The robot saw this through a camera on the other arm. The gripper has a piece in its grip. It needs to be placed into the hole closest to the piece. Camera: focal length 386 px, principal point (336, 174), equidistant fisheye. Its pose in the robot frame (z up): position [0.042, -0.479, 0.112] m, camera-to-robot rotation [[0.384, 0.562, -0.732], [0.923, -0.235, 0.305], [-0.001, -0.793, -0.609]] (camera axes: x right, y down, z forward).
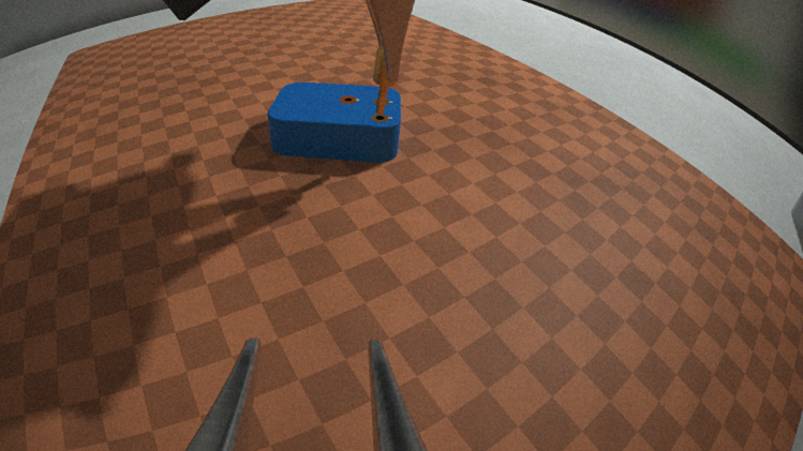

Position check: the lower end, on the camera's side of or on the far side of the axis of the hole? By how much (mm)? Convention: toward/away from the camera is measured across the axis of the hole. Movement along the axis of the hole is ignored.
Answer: camera's side, 5 mm

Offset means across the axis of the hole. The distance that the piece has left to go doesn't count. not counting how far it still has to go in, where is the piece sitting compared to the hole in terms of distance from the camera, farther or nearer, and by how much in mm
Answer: nearer, 5 mm

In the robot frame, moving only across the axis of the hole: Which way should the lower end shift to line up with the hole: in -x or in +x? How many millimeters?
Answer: -x, 4 mm

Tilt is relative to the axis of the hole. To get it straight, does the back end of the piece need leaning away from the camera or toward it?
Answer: Away from the camera

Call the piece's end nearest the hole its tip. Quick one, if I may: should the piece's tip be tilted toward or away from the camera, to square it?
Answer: Toward

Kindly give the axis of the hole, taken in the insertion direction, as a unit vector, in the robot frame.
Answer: [0.00, 0.00, -1.00]

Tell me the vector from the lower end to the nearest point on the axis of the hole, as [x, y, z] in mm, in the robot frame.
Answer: [-4.2, 2.8, 0.0]
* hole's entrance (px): (380, 117)
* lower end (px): (379, 112)
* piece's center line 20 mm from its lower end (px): (385, 76)
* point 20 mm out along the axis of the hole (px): (382, 80)
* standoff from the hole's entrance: 6 mm
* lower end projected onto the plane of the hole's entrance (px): (378, 123)
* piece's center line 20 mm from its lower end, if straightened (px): (382, 72)
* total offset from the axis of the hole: 5 mm
